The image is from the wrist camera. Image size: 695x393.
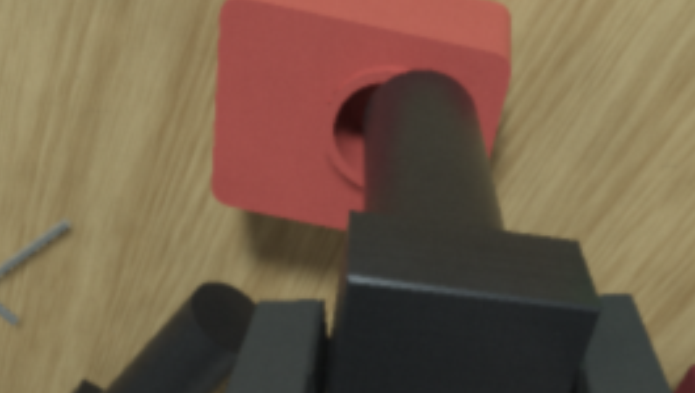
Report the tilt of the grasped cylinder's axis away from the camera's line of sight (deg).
25°

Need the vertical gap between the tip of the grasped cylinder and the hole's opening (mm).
3 mm

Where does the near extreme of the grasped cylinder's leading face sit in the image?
(431, 70)

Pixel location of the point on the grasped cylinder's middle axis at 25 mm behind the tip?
(427, 178)

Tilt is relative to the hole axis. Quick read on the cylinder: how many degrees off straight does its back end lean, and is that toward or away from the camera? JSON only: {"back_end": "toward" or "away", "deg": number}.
{"back_end": "toward", "deg": 4}

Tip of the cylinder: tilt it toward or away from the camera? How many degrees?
Toward, 4°

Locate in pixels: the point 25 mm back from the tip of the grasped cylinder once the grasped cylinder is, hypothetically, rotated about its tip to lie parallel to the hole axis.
(411, 184)

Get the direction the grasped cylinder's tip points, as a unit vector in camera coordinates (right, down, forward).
[-0.06, -0.60, 0.80]

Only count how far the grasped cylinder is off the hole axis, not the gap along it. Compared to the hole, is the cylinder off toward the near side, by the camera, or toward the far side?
Toward the near side, 6 mm.

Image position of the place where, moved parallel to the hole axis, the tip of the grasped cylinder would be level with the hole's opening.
(421, 119)

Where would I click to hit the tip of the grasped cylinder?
(421, 125)

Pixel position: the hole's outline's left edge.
(333, 124)

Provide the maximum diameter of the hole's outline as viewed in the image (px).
115 px

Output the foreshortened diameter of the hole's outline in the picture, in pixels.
102 px

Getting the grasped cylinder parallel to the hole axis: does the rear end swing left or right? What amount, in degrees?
left, 7°

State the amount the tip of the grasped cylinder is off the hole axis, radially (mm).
8 mm
